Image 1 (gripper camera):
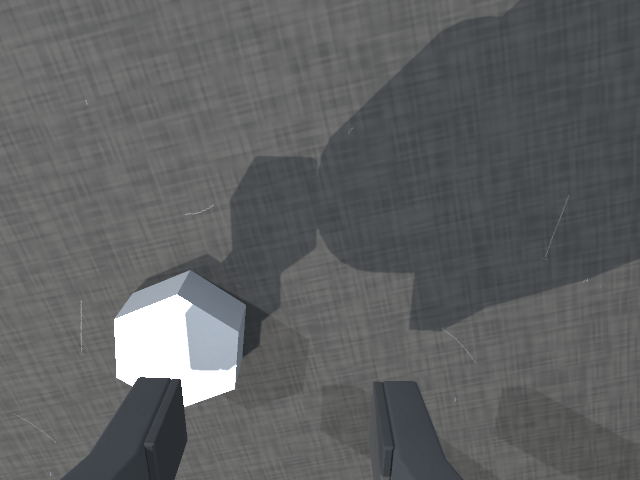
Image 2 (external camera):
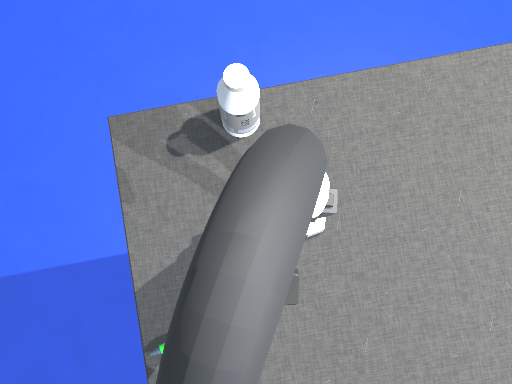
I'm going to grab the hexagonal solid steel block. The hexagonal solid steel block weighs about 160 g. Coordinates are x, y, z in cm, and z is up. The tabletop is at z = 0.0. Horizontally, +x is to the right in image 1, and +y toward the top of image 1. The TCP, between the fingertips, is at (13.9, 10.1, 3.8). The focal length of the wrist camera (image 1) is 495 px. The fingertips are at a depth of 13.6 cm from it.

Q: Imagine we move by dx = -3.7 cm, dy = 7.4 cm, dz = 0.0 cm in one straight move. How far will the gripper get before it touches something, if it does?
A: All the way

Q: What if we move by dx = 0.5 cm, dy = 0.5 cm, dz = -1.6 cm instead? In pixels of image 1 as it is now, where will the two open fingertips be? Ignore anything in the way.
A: (212, 360) and (381, 362)

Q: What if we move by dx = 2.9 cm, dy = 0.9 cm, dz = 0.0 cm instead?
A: (289, 383) and (480, 386)

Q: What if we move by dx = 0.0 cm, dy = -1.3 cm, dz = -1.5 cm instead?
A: (201, 408) and (364, 410)

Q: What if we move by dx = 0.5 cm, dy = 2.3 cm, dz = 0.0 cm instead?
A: (194, 337) and (393, 340)

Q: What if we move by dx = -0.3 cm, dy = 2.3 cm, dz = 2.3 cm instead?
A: (130, 402) and (369, 405)

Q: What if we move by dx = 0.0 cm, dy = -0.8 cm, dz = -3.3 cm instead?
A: (210, 359) and (359, 361)
